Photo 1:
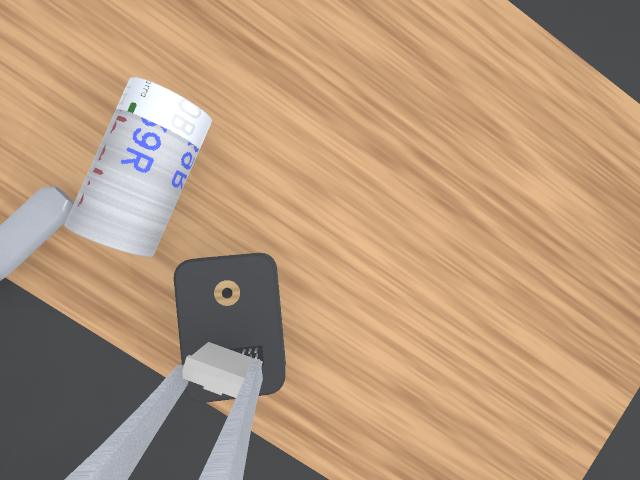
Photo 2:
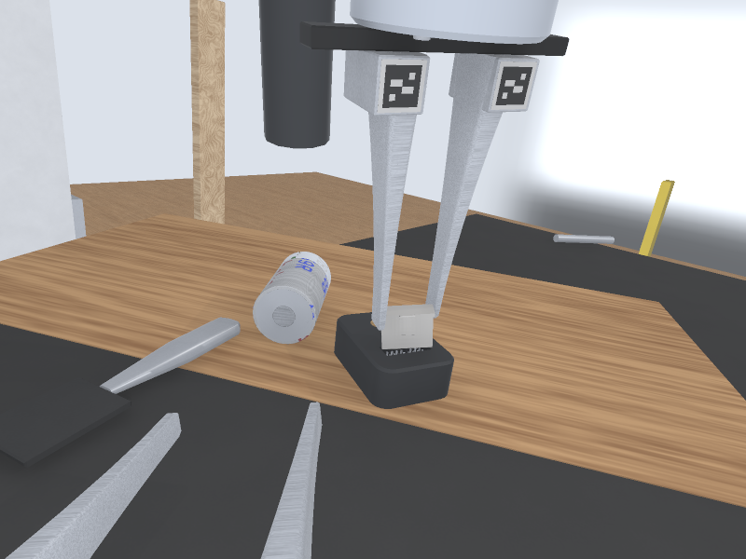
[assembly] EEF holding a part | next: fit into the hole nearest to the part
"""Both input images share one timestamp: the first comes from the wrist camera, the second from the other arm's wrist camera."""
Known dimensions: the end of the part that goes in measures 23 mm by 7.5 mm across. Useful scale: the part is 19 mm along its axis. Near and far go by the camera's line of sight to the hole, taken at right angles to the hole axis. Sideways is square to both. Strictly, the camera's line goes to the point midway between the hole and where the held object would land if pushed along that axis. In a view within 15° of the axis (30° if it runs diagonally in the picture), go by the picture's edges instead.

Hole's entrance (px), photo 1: (233, 358)
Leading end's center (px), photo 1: (233, 360)
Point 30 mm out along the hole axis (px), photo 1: (221, 383)
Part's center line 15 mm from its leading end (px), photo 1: (219, 375)
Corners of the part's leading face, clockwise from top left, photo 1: (208, 341), (263, 361), (257, 378), (203, 358)
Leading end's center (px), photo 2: (406, 343)
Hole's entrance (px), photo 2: (405, 348)
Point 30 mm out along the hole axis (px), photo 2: (414, 288)
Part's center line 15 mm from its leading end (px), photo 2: (406, 316)
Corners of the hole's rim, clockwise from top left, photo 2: (378, 347), (422, 341), (431, 349), (387, 355)
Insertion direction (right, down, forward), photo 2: [-0.11, 0.93, 0.35]
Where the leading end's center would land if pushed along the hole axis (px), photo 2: (405, 348)
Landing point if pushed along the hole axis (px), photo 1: (233, 358)

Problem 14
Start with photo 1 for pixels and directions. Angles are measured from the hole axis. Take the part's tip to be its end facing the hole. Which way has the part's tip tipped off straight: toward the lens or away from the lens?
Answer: Toward the lens, by 9°.

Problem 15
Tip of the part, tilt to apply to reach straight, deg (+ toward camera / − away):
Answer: -9°

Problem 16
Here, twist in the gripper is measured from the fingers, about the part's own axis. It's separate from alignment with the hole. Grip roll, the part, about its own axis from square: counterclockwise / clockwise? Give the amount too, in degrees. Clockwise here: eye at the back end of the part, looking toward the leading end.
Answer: Clockwise, 23 deg

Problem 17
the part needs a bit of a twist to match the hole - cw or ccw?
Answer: ccw

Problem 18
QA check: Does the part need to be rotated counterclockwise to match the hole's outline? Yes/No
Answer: Yes

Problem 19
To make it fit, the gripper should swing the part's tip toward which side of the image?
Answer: Left

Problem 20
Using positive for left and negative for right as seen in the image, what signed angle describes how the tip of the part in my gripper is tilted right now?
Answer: -8°

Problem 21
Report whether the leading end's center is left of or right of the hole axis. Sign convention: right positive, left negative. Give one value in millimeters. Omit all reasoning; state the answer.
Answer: +0.2
